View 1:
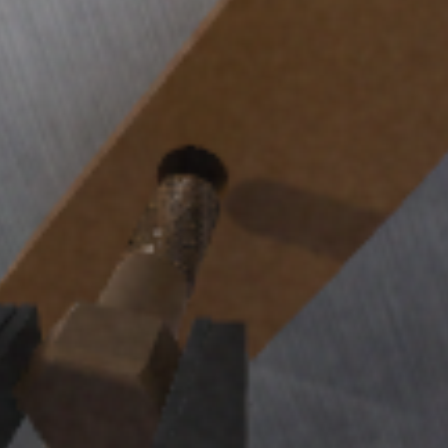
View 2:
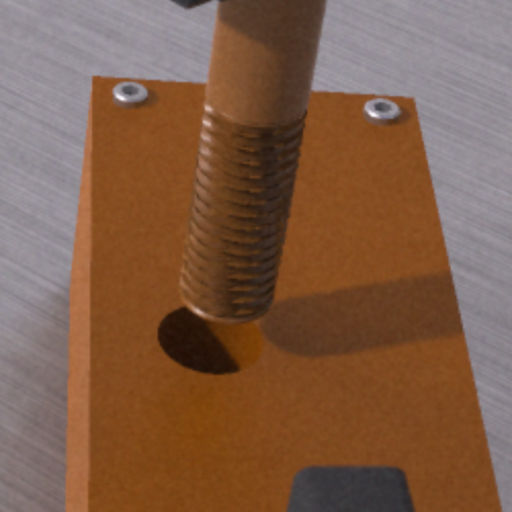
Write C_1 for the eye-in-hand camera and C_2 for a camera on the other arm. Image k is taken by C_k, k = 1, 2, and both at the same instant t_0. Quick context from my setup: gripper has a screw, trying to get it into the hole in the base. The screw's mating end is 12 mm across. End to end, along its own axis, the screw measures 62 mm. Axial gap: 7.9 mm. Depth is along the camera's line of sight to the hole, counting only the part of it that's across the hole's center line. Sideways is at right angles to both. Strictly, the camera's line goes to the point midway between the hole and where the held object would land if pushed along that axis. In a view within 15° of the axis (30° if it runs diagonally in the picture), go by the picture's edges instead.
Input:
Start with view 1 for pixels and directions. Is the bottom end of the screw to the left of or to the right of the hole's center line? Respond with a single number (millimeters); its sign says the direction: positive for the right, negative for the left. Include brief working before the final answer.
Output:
Leading end at [187, 202], hole at [192, 179]
Gap along the axis ≈ 7.9 mm
Pushed straight in, it lands at [194, 184]
Its miss has a component of 3.3 px to the right
Scale that way ≈ 5.48 px/mm
Offset = 3.3 / 5.48 = 0.6 mm
So: 0.6
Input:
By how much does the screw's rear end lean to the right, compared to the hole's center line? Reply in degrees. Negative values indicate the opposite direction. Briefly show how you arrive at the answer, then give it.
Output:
Leading end at [187, 202]
50 mm back along its center line: [118, 363]
If it were straight, that would be at [127, 364]
The difference has a component of 8.9 px to the left
At about 7.94 px/mm, that's 8.9 / 7.94 = 1.1 mm
Its rear end leans asin(1.1 / 50) = 1° that way, so its leading end points to the right
So: -1
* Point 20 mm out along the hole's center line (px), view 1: [174, 227]
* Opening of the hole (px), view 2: [210, 338]
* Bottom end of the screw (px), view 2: [225, 295]
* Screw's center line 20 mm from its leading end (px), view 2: [246, 166]
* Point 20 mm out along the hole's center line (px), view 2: [232, 214]
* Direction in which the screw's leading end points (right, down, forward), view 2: [-0.01, 0.75, 0.66]
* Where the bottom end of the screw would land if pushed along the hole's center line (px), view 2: [217, 342]
